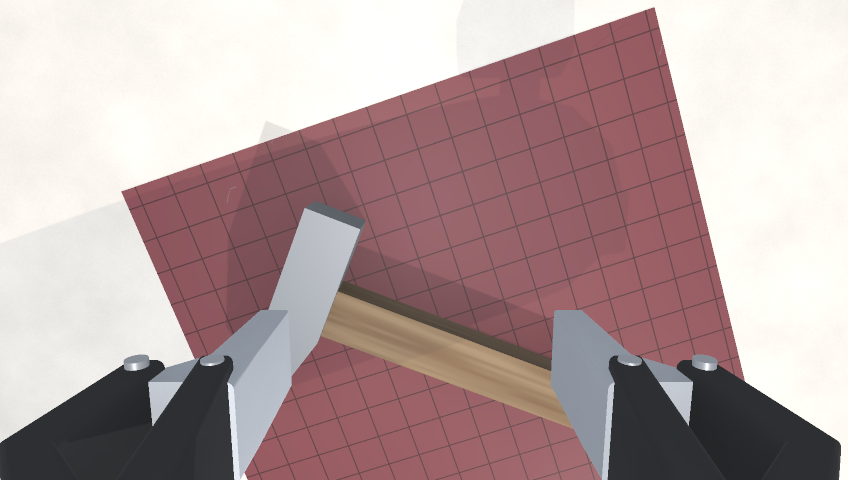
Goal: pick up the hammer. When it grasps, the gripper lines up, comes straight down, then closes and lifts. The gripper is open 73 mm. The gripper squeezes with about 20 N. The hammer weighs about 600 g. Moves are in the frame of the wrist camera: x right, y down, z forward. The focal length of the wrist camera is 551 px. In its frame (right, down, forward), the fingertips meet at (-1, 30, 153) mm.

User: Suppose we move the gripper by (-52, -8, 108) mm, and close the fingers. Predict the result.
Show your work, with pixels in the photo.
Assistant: Open fingertips: (235, 286) and (389, 286)
Their height above the table: 38 mm
Way in: clear.
Between the pads: nothing. They close 10 mm short of it.
Answer: The fingers miss it, and close on air.

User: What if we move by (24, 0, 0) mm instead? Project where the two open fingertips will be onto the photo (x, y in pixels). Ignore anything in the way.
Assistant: (375, 348) and (637, 348)

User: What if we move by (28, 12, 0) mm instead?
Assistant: (391, 391) and (653, 391)

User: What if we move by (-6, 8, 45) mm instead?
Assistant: (303, 346) and (506, 346)

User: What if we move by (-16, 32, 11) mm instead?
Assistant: (246, 448) and (490, 448)
